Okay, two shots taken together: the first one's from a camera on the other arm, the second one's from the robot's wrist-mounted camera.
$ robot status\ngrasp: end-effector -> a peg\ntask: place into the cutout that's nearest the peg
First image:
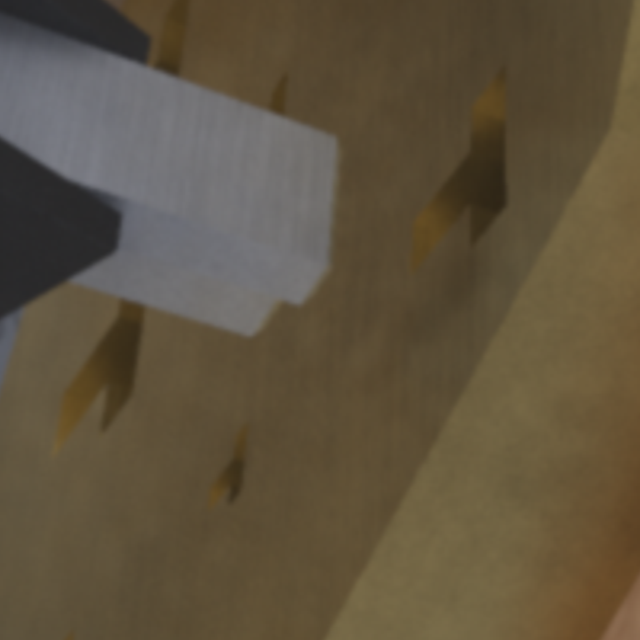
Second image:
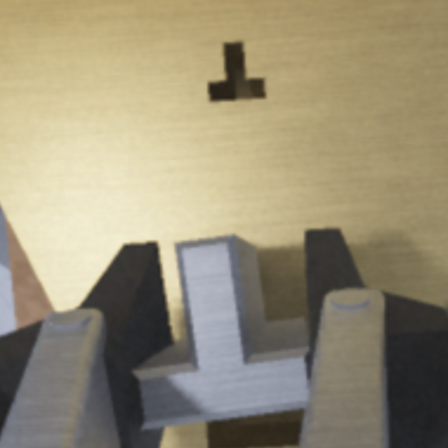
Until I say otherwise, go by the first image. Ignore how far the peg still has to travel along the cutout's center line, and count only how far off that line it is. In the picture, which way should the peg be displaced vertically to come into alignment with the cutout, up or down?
Up

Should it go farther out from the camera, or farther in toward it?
Farther in toward the camera, 12 mm.

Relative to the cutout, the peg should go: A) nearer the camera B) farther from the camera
A

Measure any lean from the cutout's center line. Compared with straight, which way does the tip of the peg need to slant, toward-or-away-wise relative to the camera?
Away from the camera

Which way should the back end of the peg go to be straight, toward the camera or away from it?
Toward the camera, by 2°.
